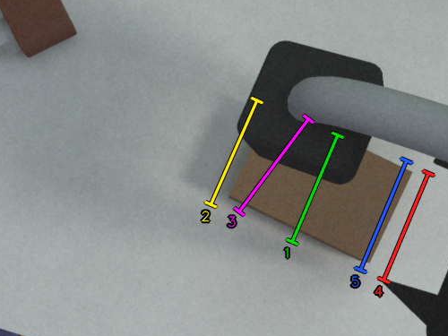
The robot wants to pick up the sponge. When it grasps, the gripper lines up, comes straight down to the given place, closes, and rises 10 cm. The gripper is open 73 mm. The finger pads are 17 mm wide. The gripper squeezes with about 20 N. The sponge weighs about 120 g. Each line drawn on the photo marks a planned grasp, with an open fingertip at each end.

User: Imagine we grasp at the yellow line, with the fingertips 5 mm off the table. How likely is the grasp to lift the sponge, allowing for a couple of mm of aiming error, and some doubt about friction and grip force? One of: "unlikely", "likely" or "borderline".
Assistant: unlikely
